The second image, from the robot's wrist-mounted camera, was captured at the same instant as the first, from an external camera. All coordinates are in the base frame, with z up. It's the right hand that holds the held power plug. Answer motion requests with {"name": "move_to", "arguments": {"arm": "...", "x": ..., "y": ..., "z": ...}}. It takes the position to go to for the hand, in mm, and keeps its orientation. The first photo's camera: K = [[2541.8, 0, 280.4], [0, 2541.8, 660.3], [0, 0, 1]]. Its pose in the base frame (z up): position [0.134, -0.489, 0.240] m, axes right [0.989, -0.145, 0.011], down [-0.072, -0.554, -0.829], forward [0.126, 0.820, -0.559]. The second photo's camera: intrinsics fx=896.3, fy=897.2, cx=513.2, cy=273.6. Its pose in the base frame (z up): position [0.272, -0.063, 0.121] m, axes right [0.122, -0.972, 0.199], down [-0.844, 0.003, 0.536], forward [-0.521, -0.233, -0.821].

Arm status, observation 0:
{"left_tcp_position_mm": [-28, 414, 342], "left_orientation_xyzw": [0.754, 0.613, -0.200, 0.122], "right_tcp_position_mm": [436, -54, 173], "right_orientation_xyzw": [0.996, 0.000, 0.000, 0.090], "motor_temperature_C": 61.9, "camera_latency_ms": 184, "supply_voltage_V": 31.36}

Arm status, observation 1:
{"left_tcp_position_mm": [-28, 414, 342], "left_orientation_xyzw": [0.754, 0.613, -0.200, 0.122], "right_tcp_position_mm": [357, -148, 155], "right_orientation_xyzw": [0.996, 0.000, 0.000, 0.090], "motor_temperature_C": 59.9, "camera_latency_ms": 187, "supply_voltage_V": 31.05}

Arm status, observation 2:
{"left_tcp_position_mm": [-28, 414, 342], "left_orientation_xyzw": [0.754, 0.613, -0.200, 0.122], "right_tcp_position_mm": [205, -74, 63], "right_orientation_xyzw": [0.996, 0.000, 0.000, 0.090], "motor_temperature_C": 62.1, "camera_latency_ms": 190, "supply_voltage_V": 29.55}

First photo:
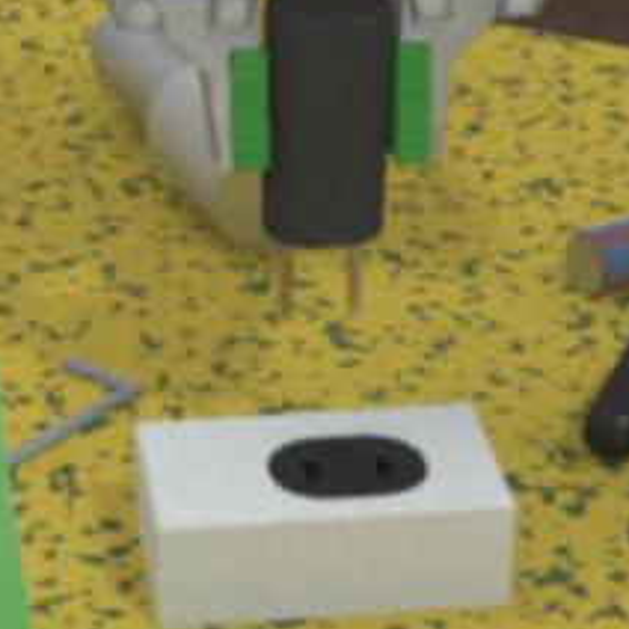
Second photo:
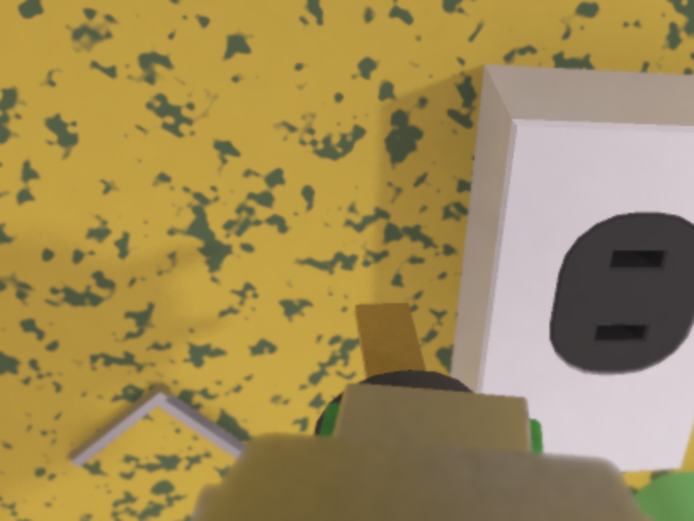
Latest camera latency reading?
190 ms
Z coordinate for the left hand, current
342
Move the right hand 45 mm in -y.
{"name": "move_to", "arguments": {"arm": "right", "x": 205, "y": -119, "z": 63}}
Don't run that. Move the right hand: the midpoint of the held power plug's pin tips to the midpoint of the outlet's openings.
{"name": "move_to", "arguments": {"arm": "right", "x": 204, "y": -111, "z": 51}}
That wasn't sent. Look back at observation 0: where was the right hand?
[436, -54, 173]
